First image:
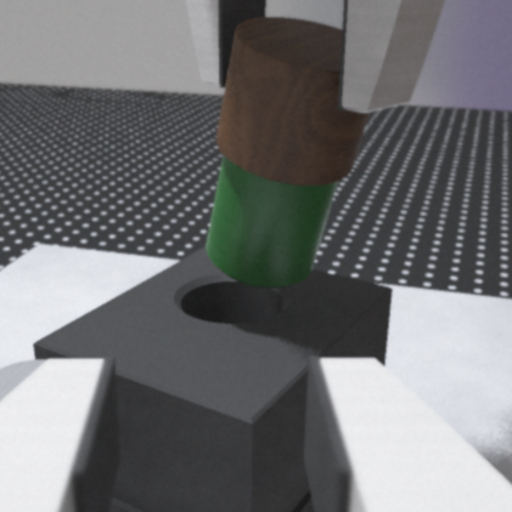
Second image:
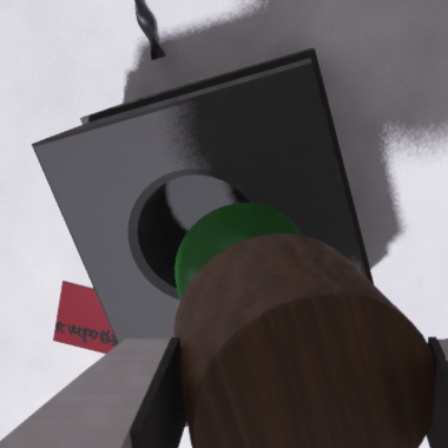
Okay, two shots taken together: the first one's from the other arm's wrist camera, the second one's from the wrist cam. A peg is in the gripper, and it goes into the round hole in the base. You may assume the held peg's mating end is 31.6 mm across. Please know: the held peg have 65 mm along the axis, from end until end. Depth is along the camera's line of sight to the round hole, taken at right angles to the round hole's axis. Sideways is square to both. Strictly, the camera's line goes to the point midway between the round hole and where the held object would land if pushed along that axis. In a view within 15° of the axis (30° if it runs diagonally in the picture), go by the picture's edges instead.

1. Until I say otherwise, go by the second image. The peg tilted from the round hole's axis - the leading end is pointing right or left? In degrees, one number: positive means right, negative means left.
-14
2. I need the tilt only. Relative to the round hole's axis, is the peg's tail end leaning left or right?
right
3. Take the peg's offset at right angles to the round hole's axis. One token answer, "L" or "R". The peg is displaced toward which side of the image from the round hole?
R
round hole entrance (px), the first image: [232, 296]
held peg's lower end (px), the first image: [258, 259]
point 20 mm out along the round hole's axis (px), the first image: [232, 237]
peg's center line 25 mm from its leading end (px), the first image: [276, 185]
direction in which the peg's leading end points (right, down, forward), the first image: [-0.16, 0.79, 0.59]
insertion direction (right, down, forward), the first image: [0.01, 0.91, 0.42]
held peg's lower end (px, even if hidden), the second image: [242, 266]
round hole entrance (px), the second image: [198, 239]
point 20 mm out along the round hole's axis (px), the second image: [184, 265]
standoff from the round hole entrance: 17 mm
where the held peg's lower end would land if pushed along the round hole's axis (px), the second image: [248, 244]
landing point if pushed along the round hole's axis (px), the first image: [257, 311]
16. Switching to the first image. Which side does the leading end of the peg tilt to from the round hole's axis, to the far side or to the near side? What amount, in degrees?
11° to the far side
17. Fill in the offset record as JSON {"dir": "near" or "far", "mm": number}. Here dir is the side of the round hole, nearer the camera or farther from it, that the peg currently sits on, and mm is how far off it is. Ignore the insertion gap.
{"dir": "near", "mm": 10}
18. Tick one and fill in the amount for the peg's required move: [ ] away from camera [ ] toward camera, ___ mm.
Away from camera, 10 mm
